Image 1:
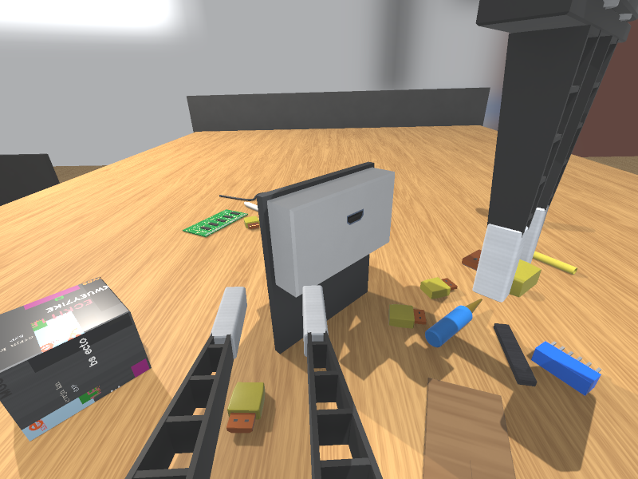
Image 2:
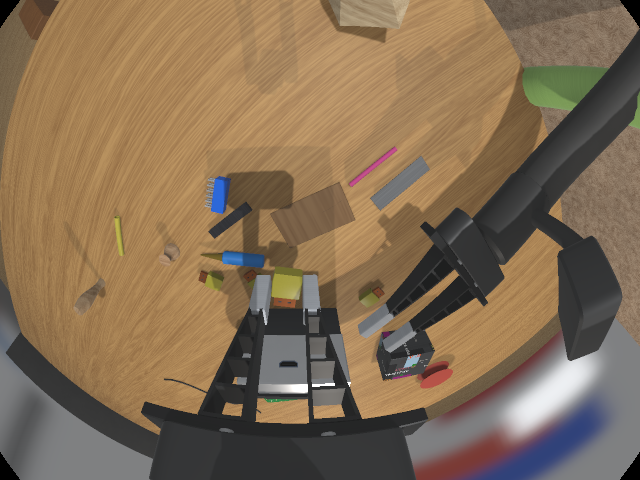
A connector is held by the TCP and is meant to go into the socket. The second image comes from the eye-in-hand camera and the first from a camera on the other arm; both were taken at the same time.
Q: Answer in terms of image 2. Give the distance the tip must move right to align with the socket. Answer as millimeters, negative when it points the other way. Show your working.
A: Tip at [284, 304], socket at [288, 364]
Gap along the axis ≈ 72.6 mm
Pushed straight in, it lands at [290, 363]
Its miss has a component of 1.6 px right
Scale that way ≈ 1.15 px/mm
Offset = 1.6 / 1.15 = 1.4 mm
Answer: -1.4
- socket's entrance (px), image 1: [355, 217]
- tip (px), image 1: [469, 257]
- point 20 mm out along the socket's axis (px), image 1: [381, 226]
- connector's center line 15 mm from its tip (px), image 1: [500, 270]
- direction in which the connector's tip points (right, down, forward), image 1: [-0.59, -0.35, 0.73]
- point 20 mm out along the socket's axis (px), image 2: [287, 351]
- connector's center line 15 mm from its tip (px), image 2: [286, 287]
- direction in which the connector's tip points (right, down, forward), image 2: [-0.18, 0.88, 0.45]
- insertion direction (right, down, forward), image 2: [-0.03, 0.89, 0.46]
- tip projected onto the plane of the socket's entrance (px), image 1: [353, 218]
